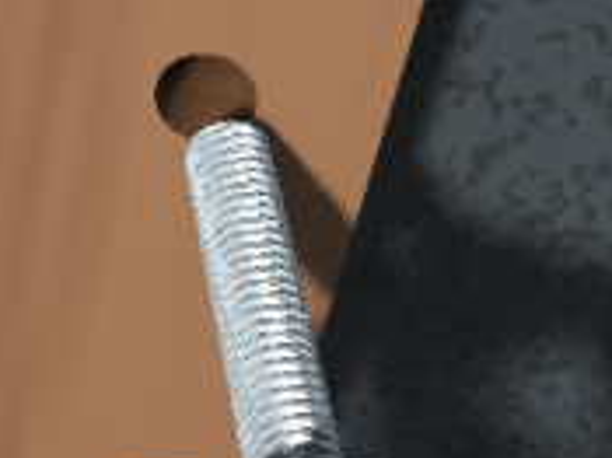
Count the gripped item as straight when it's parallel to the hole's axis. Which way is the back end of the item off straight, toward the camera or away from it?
Away from the camera, by 4°.
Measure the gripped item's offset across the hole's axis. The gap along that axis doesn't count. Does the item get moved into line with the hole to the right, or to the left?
left
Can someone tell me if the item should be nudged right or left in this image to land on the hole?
It should be nudged left.
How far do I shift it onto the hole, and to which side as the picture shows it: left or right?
1.9 mm to the left
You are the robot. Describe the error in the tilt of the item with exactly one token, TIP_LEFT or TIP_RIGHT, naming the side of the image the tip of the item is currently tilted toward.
TIP_LEFT
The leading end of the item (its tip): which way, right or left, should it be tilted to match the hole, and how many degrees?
Right, 12°
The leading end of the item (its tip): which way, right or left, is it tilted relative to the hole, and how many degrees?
Left, 12°
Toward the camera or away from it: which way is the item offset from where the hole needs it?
Away
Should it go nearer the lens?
Yes
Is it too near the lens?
No
